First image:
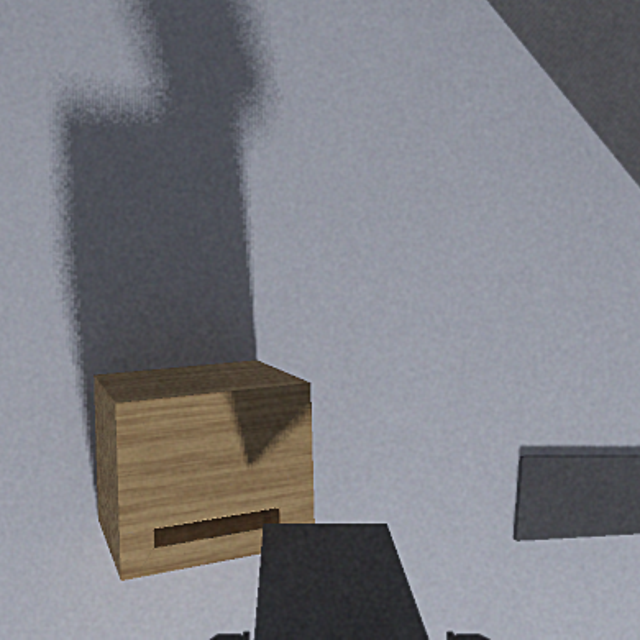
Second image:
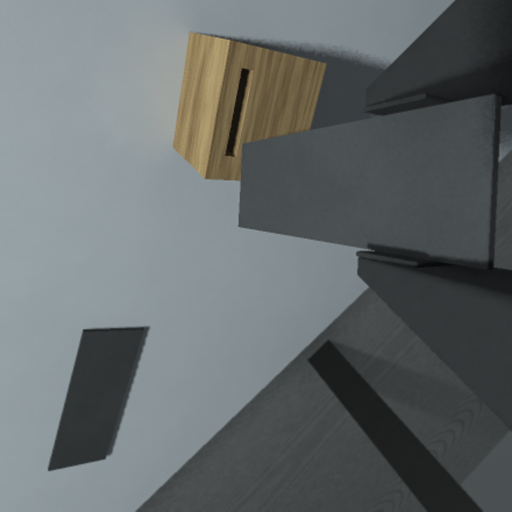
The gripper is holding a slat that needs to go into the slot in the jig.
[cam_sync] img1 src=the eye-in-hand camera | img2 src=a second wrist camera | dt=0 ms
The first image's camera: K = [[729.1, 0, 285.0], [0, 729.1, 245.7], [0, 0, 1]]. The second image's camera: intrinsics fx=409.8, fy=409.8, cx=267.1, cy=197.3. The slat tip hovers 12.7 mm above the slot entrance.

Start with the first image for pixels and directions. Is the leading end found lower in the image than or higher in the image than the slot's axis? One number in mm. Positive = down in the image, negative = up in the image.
-1

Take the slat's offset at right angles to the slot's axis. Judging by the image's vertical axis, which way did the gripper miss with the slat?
Up

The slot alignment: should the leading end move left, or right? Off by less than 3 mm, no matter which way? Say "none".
Left

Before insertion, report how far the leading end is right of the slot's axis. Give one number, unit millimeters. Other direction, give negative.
23

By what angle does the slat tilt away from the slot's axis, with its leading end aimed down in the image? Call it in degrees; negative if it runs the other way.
0

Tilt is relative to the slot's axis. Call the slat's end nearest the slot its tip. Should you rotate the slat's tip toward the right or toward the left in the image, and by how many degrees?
Toward the left, 21°

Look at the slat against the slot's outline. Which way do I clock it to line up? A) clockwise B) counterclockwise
B

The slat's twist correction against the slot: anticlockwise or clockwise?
The twist correction is anticlockwise.
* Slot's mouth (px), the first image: (219,526)
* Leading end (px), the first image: (324,527)
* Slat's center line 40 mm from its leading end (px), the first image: (336,609)
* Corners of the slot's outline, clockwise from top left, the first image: (153,529), (279,507), (280,524), (154,547)
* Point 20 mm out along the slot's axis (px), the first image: (244,558)
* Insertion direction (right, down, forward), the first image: [-0.37, 0.01, 0.93]
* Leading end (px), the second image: (242,185)
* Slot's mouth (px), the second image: (238,114)
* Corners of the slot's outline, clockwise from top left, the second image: (242,68), (253,70), (235,156), (225,155)
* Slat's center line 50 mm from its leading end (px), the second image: (335,184)
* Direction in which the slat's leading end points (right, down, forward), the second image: [-0.53, -0.02, 0.85]
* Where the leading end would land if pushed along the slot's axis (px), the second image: (228,173)
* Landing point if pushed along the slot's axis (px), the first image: (304,509)
